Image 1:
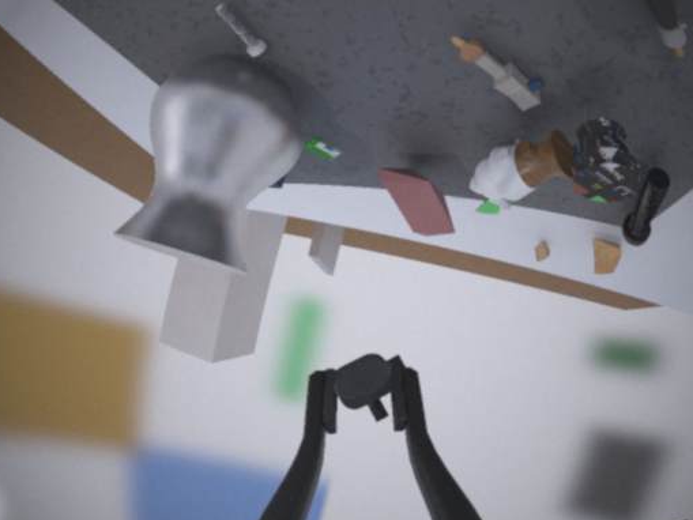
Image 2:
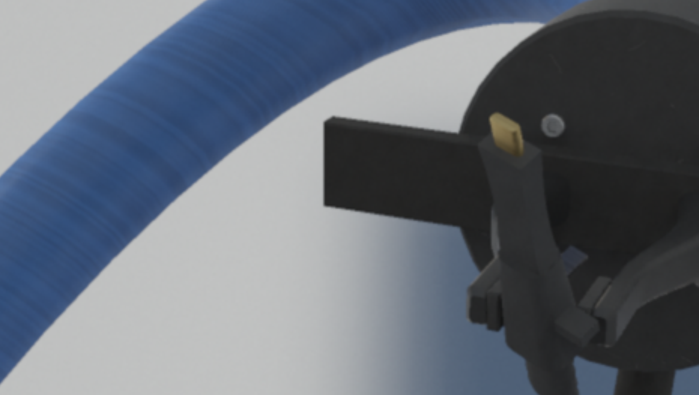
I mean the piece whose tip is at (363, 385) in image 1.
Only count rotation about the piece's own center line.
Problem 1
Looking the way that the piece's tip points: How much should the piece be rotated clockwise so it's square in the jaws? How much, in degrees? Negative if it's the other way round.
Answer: 25
